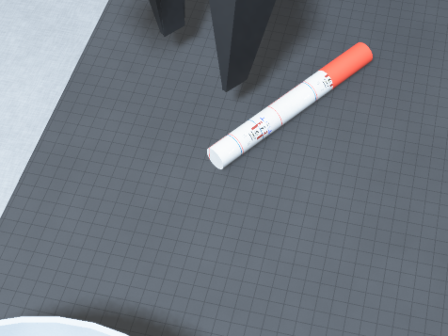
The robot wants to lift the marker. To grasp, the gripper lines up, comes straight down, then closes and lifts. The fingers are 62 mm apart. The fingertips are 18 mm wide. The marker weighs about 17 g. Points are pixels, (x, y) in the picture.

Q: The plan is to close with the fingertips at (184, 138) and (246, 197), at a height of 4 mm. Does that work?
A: Yes
